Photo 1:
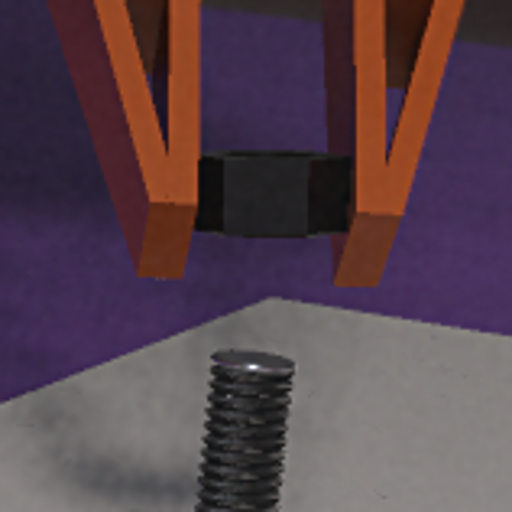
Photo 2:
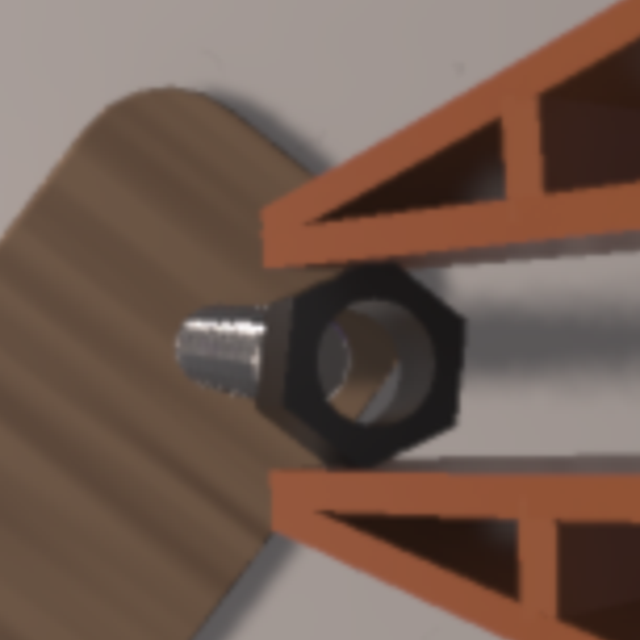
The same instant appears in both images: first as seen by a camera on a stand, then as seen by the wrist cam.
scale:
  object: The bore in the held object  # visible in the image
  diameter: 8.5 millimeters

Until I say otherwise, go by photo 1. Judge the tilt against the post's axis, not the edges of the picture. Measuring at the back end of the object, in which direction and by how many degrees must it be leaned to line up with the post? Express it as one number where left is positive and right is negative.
-6°
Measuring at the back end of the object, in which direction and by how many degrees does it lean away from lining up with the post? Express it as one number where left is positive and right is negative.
+6°
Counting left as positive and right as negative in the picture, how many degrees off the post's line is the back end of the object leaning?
6°
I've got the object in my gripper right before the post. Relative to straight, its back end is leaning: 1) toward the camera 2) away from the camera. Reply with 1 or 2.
2
